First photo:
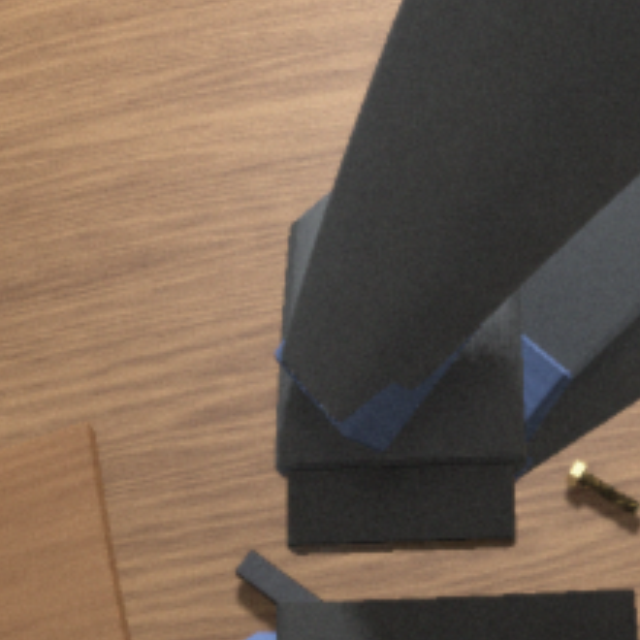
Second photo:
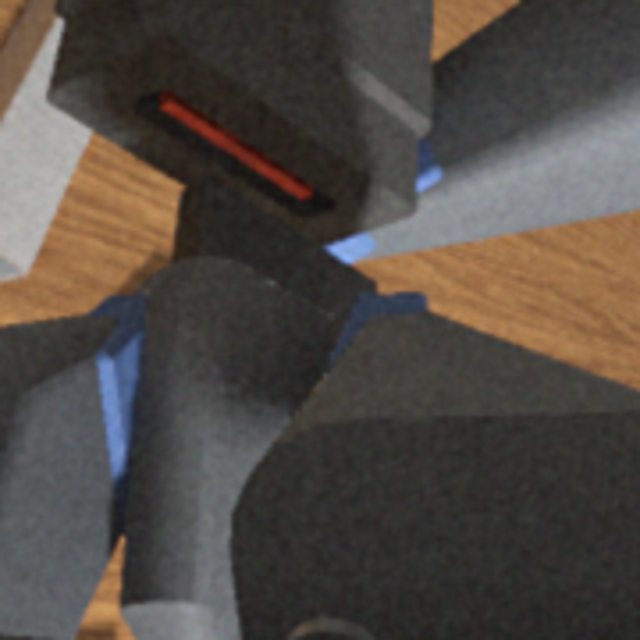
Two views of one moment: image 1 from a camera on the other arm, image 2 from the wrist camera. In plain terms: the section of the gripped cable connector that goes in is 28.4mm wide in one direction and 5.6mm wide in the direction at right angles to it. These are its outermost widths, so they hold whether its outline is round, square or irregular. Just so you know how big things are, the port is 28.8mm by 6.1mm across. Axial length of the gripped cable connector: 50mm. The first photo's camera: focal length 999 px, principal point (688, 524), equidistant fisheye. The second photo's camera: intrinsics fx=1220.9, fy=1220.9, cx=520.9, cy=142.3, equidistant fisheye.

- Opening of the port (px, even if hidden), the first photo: (455, 610)
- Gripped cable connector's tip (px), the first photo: (401, 547)
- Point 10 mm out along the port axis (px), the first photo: (452, 531)
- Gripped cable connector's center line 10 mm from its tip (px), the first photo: (400, 468)
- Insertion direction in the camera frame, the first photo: [0.09, 0.97, -0.24]
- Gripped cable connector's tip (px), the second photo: (284, 240)
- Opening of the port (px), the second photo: (239, 159)
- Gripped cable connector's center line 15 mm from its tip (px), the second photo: (276, 365)
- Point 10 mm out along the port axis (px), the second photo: (230, 238)
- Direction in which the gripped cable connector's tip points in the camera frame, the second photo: [-0.04, -0.82, 0.56]
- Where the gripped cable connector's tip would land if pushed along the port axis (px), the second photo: (289, 179)
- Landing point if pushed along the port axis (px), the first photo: (403, 610)
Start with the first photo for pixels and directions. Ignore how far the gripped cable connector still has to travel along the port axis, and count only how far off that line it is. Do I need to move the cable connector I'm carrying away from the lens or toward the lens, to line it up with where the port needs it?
I need to move it away from the lens.
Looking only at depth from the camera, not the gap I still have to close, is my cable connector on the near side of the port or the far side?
It's on the near side.
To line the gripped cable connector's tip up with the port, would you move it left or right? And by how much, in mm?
6 mm right
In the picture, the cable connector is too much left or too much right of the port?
Too much left
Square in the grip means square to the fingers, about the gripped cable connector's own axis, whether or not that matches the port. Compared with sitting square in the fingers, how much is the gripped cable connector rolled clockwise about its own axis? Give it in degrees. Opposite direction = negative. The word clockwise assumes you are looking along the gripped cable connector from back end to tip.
-31
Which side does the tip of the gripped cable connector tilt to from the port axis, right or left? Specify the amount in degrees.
0°
